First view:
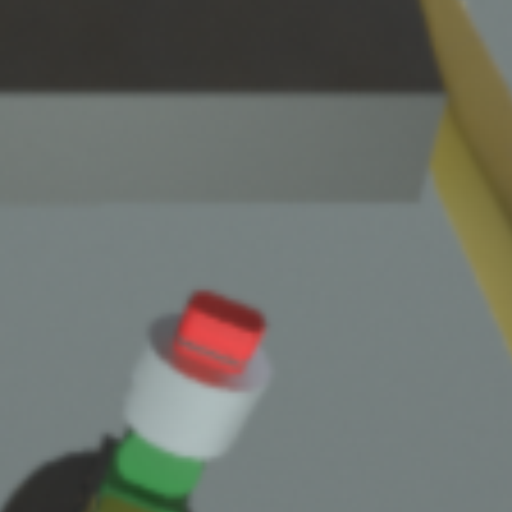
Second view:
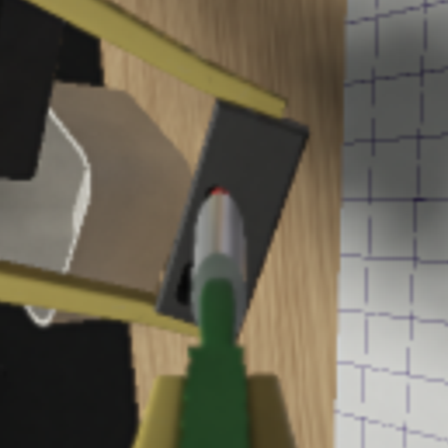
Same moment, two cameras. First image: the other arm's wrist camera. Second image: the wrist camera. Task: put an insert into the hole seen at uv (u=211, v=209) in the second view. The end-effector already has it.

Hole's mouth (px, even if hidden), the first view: (171, 160)
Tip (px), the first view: (228, 311)
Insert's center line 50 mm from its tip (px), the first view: (160, 456)
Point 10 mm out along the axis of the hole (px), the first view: (171, 221)
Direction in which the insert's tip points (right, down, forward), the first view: [0.19, -0.67, -0.72]
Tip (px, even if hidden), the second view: (220, 211)
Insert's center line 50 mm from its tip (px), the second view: (218, 348)
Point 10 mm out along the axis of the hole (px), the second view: (208, 219)
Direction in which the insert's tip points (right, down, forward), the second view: [-0.03, -0.58, 0.81]
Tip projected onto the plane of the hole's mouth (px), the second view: (228, 183)
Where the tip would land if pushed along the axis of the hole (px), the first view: (240, 144)
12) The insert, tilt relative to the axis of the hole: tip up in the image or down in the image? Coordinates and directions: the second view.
Up
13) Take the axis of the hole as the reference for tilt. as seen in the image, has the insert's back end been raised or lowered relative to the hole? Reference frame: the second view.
it's been lowered.
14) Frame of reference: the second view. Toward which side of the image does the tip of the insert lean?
Left
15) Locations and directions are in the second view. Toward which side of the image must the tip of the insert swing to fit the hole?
Right
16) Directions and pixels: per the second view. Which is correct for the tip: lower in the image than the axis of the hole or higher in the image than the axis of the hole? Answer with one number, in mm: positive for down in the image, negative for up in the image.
-6.2
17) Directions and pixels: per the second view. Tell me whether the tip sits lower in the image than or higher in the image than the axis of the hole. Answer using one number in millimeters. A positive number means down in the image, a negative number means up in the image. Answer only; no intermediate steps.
-6.2
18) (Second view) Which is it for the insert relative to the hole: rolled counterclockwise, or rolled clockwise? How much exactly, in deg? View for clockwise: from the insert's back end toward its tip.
Counterclockwise, 18°
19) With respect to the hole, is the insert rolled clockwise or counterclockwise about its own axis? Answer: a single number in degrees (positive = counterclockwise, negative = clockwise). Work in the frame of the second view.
18
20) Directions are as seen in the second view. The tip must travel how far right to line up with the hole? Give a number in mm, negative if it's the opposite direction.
-4.2
